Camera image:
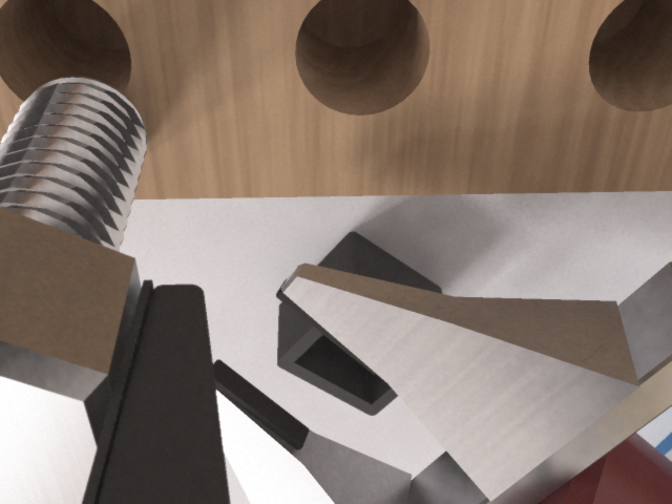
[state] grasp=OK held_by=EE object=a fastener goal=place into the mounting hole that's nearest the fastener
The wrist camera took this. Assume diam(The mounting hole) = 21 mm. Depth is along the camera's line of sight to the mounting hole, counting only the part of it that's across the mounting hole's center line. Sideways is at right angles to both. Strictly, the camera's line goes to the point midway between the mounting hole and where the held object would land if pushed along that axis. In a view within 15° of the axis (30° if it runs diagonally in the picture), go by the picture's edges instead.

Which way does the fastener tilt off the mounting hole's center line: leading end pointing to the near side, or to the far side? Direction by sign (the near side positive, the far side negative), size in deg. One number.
1
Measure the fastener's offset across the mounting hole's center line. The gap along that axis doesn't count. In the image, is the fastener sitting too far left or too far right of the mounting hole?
Right
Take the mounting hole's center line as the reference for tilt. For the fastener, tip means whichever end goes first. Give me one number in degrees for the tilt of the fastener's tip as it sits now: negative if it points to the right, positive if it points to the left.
+3°
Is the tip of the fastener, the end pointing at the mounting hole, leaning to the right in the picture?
No
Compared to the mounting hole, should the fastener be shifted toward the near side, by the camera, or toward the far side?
Toward the near side, 7.4 mm.
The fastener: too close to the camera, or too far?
Too far
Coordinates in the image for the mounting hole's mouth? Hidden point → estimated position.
[61, 56]
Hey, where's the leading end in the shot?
[85, 130]
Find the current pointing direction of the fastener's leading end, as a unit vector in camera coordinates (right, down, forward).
[-0.06, -0.62, 0.79]
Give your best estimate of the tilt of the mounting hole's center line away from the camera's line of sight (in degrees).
27°
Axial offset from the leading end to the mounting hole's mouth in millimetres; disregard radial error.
3.3 mm
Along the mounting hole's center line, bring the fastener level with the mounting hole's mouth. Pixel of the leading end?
[90, 121]
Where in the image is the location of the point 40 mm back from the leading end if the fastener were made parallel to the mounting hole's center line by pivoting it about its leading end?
[5, 287]
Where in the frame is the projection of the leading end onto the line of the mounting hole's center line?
[55, 64]
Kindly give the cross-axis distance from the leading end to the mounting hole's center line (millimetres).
11.2 mm
